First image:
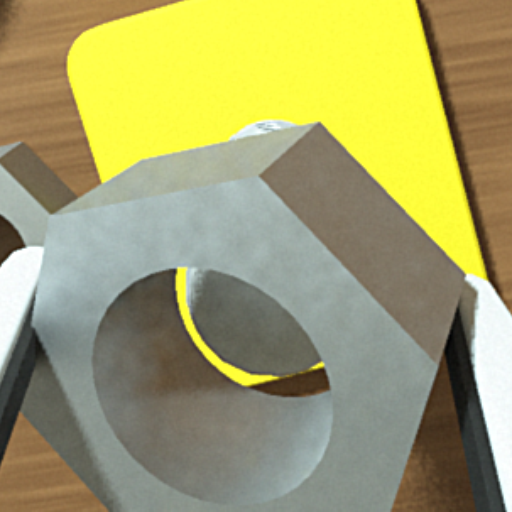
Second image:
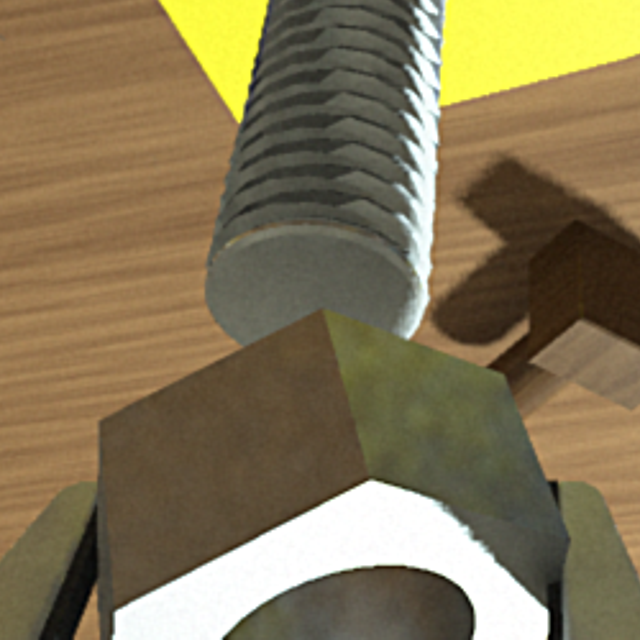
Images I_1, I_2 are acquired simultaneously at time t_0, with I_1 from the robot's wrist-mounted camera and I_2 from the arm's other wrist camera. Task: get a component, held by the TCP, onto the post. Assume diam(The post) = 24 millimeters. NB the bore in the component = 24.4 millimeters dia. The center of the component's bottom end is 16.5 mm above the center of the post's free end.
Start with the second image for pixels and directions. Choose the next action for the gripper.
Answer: Swing the component's rear end 16.3° left and 8.9° away from the camera, pivoting on its leading end. Move the component 1.1 mm left and 5.8 mm toward the camera. Then push it straight on.
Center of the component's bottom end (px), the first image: (274, 299)
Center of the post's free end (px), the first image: (272, 297)
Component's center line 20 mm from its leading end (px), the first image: (208, 387)
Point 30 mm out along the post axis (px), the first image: (271, 403)
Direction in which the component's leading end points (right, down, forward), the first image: [0.34, -0.22, 0.91]
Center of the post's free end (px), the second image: (313, 304)
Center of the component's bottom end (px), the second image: (300, 475)
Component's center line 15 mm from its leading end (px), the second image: (330, 605)
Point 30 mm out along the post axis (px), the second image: (274, 571)
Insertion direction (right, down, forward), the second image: [0.00, -0.63, 0.78]
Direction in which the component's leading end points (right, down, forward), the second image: [-0.30, -0.52, 0.80]
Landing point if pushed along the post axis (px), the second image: (319, 340)
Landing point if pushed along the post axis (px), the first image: (274, 254)
